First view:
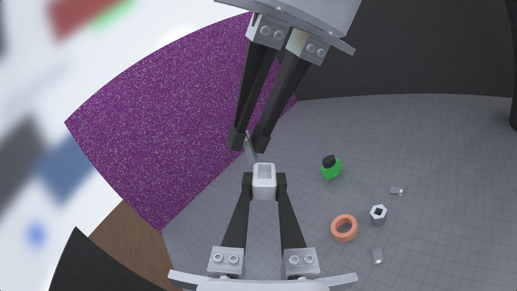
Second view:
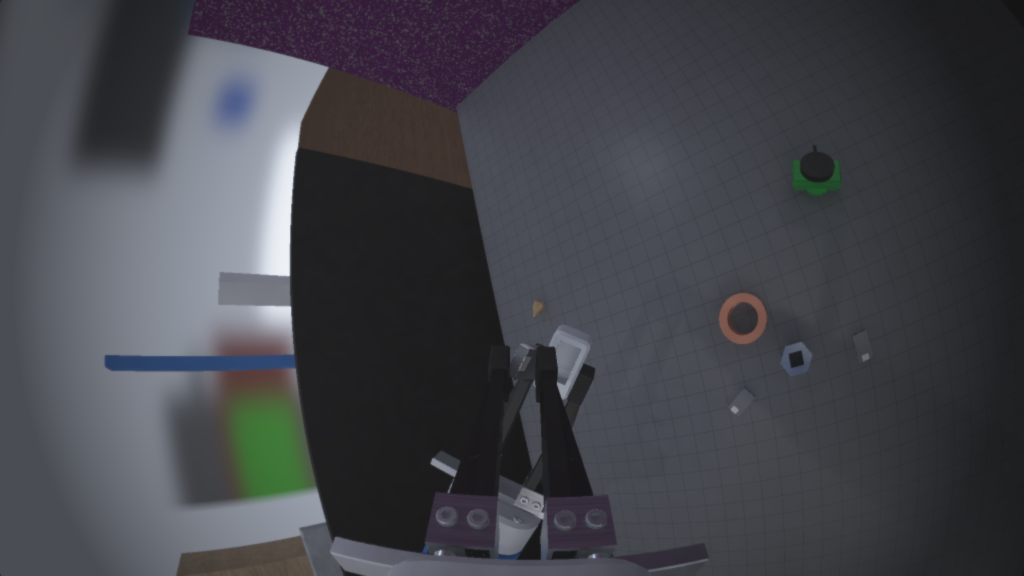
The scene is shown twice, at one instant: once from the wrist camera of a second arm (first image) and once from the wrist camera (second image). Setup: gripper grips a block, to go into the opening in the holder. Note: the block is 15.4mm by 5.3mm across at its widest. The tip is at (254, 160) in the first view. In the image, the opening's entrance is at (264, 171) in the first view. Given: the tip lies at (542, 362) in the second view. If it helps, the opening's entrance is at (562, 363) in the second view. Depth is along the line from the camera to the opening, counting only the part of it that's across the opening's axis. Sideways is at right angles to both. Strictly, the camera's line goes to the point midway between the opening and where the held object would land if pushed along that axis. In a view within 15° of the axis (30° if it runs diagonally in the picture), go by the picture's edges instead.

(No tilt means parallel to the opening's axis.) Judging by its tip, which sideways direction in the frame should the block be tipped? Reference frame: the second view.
Left
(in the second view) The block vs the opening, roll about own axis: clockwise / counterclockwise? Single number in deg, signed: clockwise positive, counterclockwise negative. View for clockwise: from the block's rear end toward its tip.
2
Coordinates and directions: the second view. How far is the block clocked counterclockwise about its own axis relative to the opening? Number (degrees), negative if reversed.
-2
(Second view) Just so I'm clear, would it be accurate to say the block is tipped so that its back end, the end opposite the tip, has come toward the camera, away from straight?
Yes
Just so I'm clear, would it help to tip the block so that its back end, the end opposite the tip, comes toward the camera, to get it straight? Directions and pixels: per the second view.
No
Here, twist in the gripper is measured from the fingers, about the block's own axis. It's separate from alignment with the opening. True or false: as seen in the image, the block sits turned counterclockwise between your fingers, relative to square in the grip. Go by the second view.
False
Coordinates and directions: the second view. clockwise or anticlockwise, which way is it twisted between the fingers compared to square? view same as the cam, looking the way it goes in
clockwise
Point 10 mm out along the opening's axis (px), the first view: (264, 161)
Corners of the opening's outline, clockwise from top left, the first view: (258, 164), (271, 164), (271, 178), (257, 178)
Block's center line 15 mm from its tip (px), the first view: (248, 144)
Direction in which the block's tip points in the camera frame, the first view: [0.33, 0.91, 0.24]
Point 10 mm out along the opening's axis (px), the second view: (559, 369)
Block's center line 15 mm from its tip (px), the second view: (528, 362)
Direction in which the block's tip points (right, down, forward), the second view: [0.50, 0.19, 0.85]
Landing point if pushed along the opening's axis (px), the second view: (546, 356)
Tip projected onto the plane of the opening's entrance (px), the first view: (254, 170)
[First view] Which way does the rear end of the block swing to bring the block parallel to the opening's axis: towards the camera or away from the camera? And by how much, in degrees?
12° towards
